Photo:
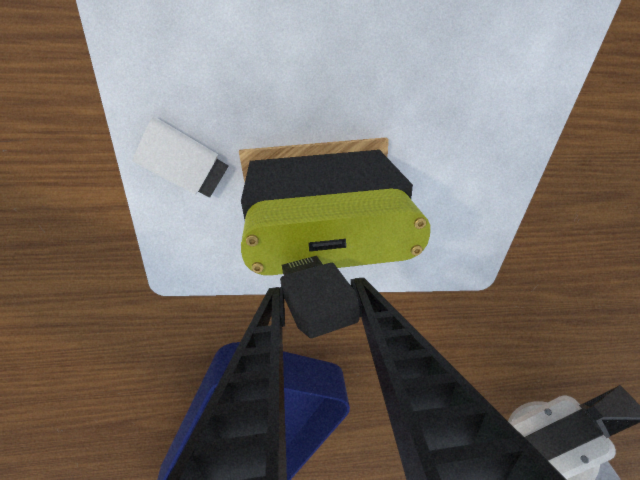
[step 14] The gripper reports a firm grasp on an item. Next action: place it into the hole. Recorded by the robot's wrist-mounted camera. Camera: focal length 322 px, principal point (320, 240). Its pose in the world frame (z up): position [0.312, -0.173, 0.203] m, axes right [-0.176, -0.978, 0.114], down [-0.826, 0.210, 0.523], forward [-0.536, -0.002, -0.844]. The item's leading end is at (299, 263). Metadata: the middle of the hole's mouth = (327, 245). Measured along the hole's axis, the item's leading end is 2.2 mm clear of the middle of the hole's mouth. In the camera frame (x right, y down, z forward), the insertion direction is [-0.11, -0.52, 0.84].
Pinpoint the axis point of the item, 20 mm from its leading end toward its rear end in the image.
(316, 292)

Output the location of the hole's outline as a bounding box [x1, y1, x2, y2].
[308, 238, 346, 251]

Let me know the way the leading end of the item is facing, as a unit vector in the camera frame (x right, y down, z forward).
[-0.37, -0.47, 0.80]

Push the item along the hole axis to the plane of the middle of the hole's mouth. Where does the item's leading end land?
(299, 260)

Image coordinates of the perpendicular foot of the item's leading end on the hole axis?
(328, 247)

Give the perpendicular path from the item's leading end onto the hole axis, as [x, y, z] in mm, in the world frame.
[4.9, -13.2, 0.0]

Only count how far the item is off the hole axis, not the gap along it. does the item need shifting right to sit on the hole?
yes

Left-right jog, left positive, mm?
-13.0 mm

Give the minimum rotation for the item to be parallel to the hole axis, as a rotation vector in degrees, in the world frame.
[-15, 2, 0]

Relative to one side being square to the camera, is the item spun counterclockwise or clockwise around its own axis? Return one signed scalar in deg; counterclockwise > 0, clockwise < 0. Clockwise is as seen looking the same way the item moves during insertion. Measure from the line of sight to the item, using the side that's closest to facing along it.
-19.9

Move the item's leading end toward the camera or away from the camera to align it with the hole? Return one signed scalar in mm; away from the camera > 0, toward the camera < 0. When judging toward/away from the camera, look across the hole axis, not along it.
-5.5

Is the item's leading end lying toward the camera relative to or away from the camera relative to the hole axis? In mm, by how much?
5.5 mm away

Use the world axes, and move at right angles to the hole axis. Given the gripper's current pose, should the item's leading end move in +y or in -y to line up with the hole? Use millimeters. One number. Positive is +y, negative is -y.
-13.2

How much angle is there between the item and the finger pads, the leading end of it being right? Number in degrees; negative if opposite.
-15.1

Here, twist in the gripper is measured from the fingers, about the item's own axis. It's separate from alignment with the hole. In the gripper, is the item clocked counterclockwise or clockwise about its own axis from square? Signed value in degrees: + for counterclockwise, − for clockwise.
-0.1

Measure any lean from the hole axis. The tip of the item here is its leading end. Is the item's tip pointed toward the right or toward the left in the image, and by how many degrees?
Toward the left, 15.0°

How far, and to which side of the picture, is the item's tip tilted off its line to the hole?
15.0° to the left
